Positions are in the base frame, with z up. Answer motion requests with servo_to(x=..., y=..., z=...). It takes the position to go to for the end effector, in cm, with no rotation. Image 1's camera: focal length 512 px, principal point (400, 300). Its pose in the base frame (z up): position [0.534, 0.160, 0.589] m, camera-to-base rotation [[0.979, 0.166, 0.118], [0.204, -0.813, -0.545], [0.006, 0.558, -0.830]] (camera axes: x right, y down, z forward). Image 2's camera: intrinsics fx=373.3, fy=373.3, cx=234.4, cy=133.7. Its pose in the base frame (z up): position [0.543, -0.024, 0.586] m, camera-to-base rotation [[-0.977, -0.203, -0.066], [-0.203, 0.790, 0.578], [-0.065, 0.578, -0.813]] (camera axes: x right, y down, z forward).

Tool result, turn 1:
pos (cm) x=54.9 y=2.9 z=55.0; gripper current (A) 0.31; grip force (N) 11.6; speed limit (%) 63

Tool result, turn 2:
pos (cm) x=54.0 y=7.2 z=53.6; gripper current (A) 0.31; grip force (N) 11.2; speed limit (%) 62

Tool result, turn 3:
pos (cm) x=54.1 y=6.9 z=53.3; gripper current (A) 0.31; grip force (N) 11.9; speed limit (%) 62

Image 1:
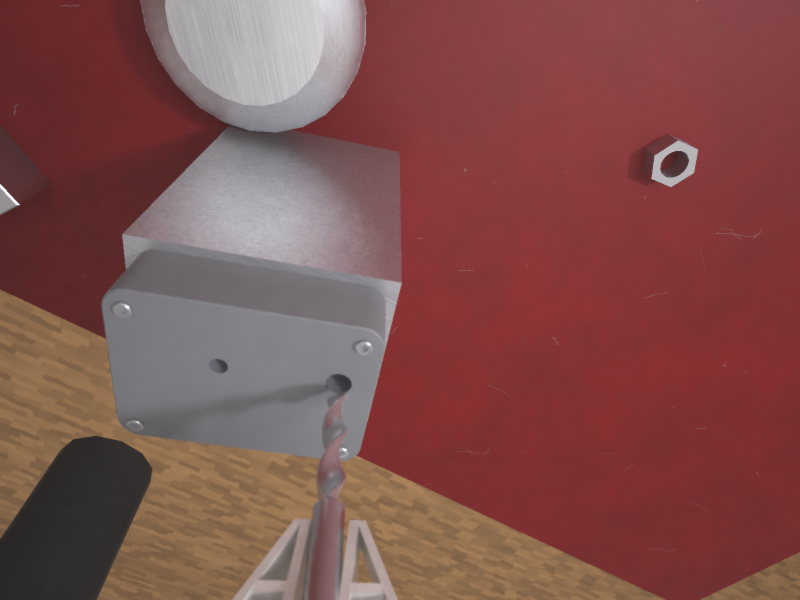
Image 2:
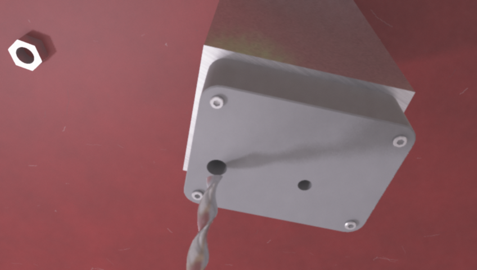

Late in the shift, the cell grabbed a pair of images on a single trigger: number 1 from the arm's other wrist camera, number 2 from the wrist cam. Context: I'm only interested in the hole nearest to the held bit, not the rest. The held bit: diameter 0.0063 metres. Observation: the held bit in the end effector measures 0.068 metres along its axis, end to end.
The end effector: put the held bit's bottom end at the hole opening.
servo_to(x=54.1, y=6.9, z=52.8)
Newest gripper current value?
0.31 A
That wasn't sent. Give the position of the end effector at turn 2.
x=54.0 y=7.2 z=53.6
